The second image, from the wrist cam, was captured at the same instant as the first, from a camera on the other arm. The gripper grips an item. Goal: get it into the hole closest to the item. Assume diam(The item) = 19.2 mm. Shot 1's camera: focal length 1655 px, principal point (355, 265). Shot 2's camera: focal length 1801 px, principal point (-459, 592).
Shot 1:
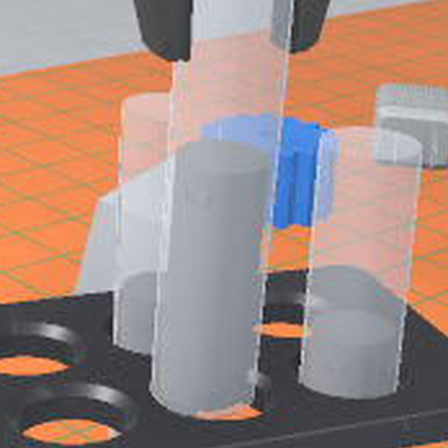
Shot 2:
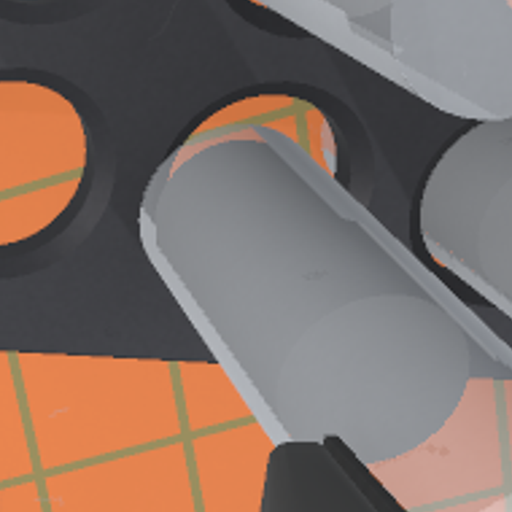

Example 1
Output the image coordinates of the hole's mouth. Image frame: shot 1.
(216, 390)
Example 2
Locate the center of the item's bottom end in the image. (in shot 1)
(202, 395)
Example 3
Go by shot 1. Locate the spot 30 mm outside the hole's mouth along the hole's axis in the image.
(225, 242)
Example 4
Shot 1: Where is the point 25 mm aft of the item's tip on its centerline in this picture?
(212, 273)
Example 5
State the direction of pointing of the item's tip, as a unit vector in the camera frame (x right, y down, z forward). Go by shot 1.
[-0.11, 0.90, 0.41]
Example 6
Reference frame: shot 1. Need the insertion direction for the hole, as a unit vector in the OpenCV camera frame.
[-0.09, 0.92, 0.38]
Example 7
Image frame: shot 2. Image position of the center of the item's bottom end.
(226, 207)
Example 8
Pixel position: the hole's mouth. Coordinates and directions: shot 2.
(262, 190)
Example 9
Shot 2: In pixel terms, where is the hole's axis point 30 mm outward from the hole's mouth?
(355, 274)
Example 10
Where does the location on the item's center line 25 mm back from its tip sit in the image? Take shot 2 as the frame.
(294, 289)
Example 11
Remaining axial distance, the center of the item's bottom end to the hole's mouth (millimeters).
0.6 mm
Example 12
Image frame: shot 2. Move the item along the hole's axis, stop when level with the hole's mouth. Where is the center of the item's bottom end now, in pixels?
(224, 205)
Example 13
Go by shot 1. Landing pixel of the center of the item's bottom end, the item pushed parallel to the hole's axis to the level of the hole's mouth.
(202, 398)
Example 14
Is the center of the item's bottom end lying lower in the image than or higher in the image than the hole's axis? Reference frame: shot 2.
Lower
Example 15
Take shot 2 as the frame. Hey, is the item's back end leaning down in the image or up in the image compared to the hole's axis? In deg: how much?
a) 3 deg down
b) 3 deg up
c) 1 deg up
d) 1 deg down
a
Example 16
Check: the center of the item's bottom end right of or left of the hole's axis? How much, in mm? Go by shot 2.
3.8 mm left
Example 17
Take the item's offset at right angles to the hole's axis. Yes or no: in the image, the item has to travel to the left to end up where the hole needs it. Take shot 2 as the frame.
No
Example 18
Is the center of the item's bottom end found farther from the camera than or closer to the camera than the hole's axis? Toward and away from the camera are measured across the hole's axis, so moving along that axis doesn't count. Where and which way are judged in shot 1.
Closer
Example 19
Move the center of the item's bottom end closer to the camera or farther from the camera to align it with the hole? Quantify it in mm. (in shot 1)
3.4 mm farther
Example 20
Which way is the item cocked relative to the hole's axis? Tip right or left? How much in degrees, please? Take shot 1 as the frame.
1 deg left
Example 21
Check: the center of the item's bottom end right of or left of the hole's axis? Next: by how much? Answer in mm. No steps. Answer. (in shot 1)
2.6 mm left
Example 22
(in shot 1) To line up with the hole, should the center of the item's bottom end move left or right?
Right
